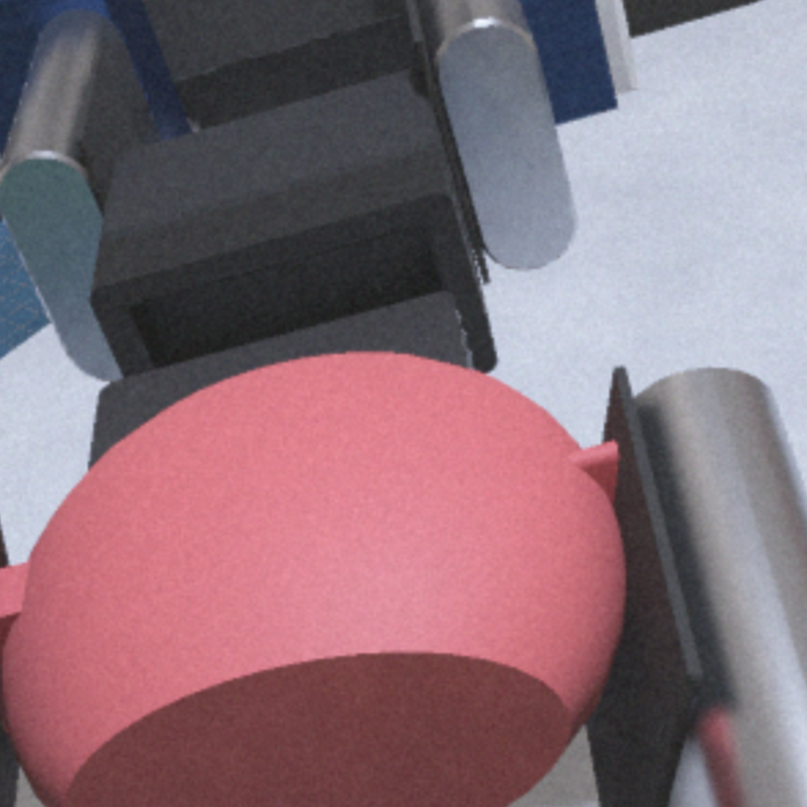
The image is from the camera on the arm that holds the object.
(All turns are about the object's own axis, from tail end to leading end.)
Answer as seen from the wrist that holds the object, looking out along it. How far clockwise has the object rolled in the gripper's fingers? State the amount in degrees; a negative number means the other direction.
-16
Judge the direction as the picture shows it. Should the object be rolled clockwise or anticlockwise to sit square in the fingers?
Clockwise
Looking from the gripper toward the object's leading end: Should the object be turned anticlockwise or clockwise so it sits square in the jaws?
Clockwise
